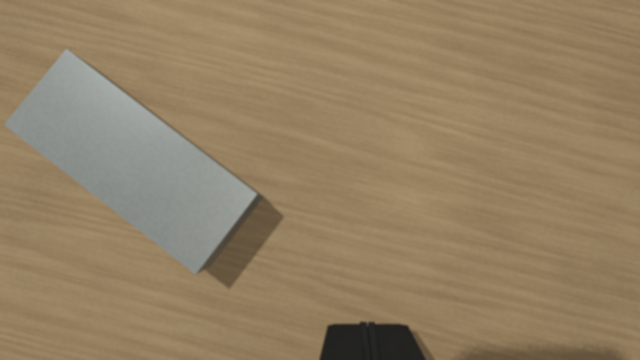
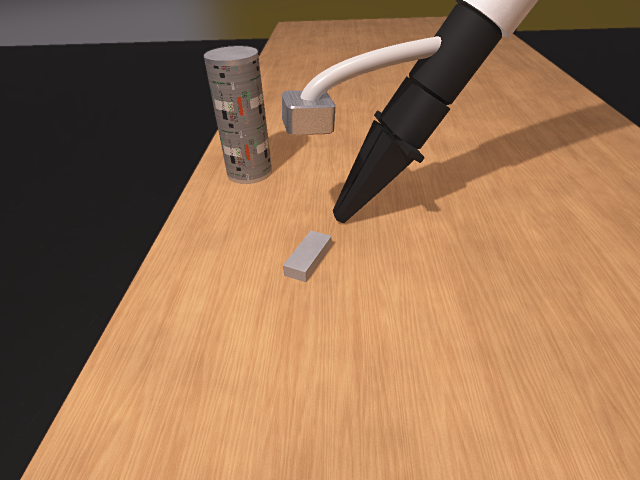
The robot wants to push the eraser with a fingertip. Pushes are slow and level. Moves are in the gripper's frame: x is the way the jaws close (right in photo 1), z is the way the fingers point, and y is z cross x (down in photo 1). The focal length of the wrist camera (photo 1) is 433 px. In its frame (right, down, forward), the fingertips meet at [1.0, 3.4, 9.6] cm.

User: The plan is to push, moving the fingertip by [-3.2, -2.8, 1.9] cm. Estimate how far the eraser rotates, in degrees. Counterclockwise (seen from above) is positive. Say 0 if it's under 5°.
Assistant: 8

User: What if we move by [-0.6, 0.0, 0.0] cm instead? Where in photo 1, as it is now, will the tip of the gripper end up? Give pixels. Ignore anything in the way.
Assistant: [338, 334]
